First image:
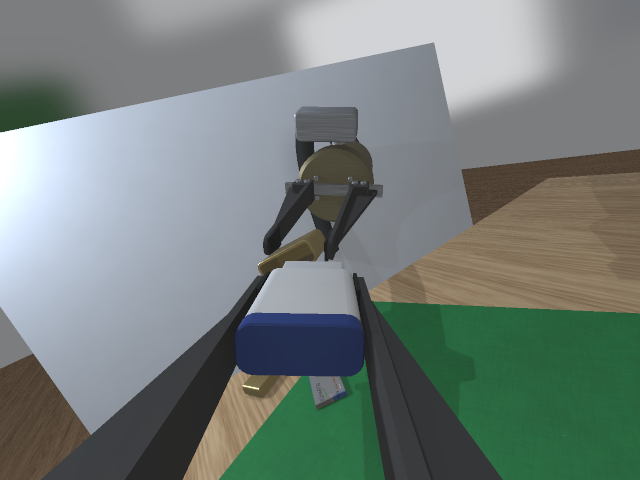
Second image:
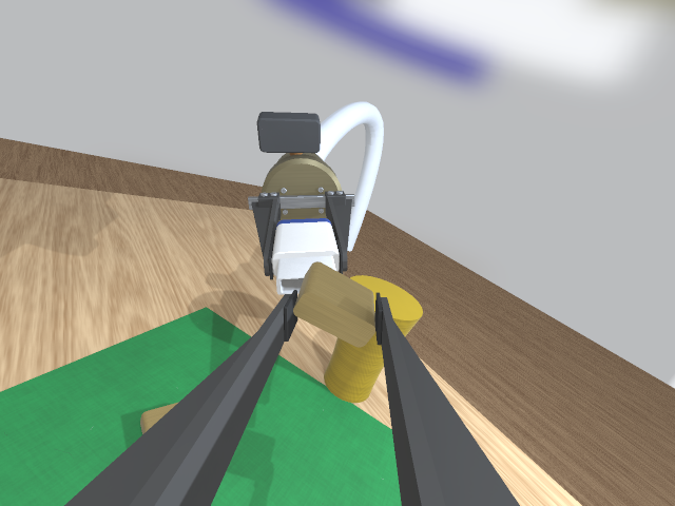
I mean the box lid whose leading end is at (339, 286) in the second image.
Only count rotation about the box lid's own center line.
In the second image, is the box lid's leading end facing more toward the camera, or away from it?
away
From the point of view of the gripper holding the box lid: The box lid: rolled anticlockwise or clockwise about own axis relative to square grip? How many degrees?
31° clockwise
